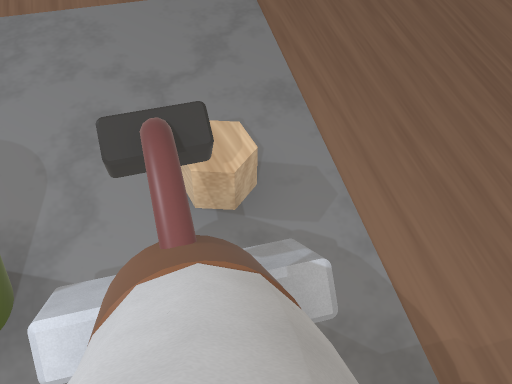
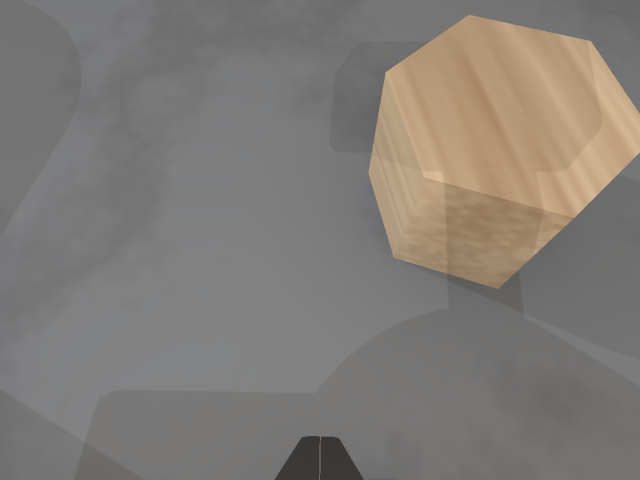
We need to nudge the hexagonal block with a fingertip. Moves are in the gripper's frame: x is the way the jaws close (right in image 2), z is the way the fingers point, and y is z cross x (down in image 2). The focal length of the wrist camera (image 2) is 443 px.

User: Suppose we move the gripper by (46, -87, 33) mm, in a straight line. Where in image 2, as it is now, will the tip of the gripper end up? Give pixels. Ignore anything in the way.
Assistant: (537, 10)

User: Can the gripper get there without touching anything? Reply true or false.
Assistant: false

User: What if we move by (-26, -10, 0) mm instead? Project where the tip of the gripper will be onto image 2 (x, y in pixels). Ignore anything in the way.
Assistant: (191, 401)

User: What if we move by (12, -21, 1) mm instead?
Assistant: (384, 358)
